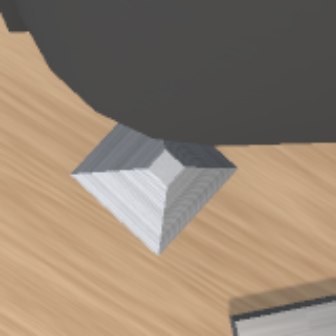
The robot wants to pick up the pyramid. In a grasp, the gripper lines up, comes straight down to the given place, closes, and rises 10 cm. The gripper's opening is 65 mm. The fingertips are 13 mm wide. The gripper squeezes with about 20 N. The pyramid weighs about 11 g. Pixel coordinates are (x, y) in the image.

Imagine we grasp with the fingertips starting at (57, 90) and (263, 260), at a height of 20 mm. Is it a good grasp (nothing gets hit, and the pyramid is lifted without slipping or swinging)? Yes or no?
Yes
